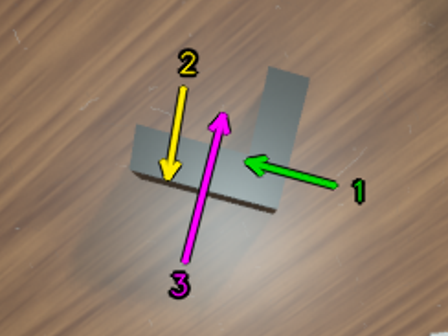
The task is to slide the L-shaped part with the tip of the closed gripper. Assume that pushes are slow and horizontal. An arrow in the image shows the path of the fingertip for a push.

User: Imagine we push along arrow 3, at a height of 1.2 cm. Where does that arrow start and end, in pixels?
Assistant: From (185, 261) to (222, 116)

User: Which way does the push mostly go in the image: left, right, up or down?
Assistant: up

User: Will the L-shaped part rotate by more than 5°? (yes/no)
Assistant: yes
